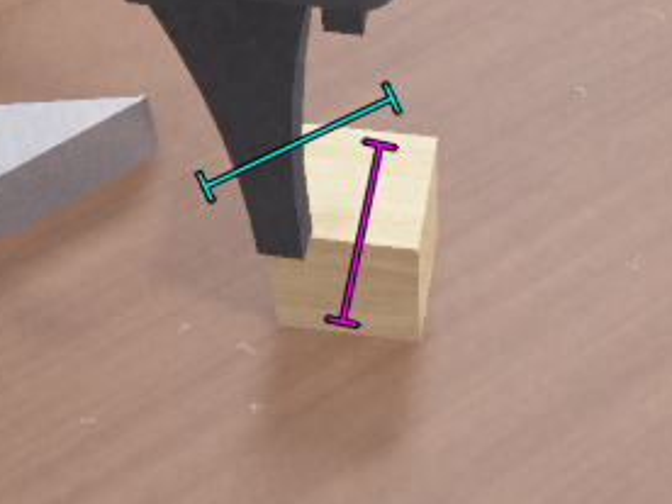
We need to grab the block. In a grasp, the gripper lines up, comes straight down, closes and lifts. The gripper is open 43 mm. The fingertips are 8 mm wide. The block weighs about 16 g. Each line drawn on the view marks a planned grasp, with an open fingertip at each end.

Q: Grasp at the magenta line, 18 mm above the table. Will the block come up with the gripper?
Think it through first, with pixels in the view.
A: Open fingertips: (342, 321) and (379, 144)
Way in: clear.
The fingers overlap it by 17 mm from their tips.
Width at the pads: 25 mm
Once gripped, the pads press on it head-on.
Weight: about 16 g
Center of mass: (356, 233), 1 mm horizontally from the middle of where it's gripped
The pads can hold that.
Answer: Yes
